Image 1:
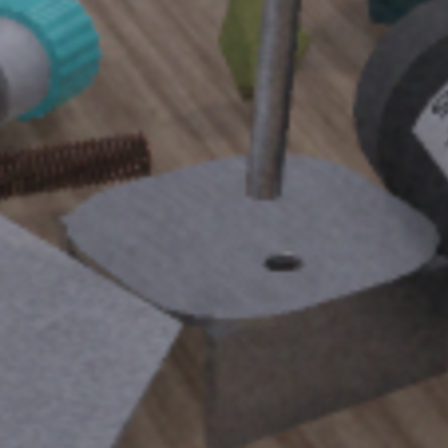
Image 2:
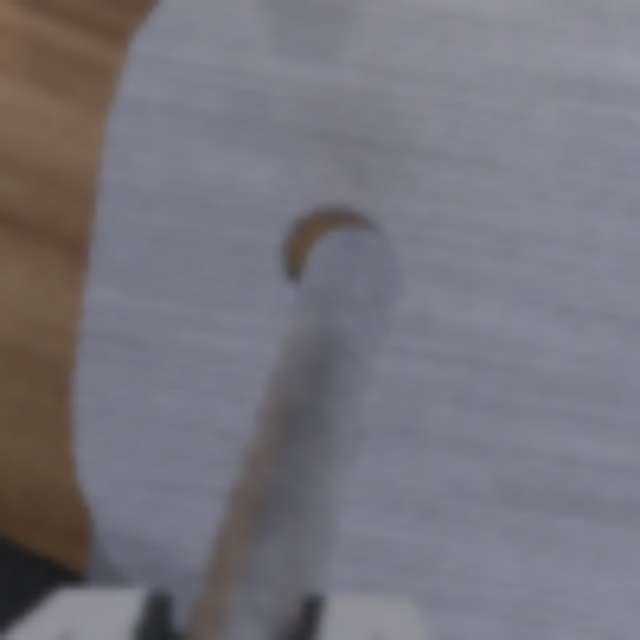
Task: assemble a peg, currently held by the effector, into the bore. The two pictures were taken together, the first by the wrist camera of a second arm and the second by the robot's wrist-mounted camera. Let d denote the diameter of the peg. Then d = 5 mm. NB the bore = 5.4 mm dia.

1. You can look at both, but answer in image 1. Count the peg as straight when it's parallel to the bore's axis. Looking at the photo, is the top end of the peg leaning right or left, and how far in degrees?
Right, 5°
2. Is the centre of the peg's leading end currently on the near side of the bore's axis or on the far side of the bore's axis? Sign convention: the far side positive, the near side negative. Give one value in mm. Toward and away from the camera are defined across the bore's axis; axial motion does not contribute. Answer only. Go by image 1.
-0.4
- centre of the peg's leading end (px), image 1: (263, 193)
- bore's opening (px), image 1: (283, 261)
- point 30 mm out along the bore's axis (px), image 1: (285, 66)
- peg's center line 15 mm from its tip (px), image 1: (273, 94)
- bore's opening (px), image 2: (335, 263)
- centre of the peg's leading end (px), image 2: (354, 274)
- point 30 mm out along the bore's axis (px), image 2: (301, 429)
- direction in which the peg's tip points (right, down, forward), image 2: [0.03, -0.44, 0.90]
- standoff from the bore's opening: 11.0 mm
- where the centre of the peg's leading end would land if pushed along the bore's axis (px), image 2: (364, 220)
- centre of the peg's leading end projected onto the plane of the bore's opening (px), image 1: (263, 263)
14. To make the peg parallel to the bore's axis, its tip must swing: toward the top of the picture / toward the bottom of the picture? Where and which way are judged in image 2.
down
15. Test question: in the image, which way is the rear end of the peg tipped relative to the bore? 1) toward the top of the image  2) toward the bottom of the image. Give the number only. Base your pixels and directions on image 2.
2
